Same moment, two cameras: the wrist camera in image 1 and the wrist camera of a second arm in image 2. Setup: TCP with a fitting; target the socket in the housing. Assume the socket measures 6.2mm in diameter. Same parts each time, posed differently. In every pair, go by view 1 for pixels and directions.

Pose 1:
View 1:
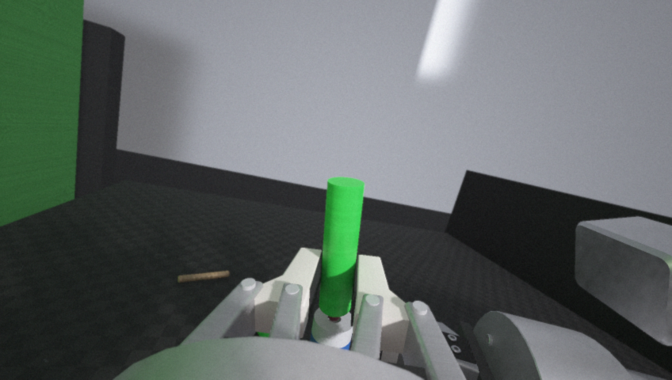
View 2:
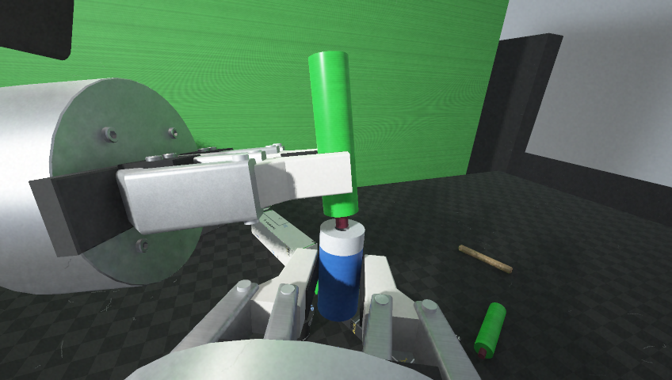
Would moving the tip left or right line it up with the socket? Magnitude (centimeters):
right, 0.03 cm
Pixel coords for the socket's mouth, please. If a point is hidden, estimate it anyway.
(334, 317)

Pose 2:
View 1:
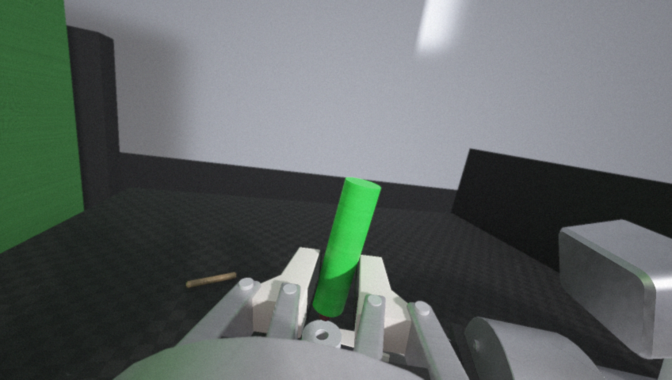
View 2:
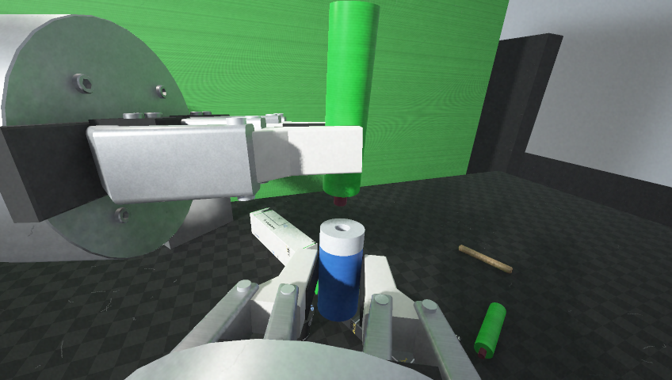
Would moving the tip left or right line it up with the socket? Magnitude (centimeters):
left, 0.05 cm
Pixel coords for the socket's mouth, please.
(321, 334)

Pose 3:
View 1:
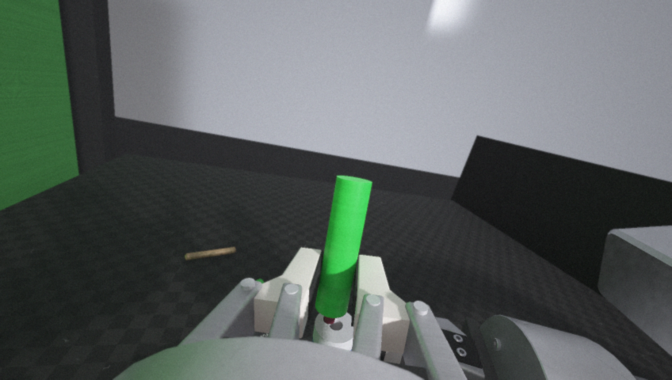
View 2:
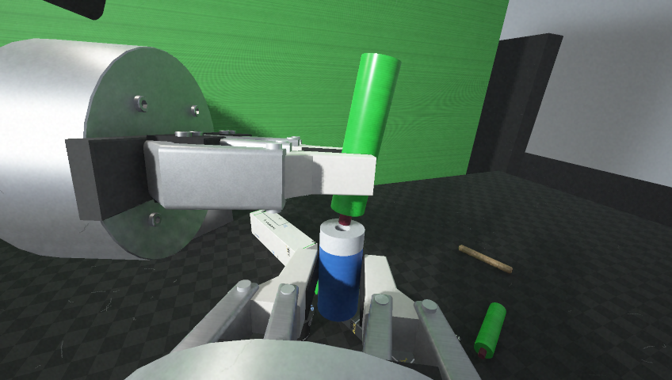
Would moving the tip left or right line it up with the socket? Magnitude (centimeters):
right, 0.35 cm
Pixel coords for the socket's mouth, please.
(335, 324)
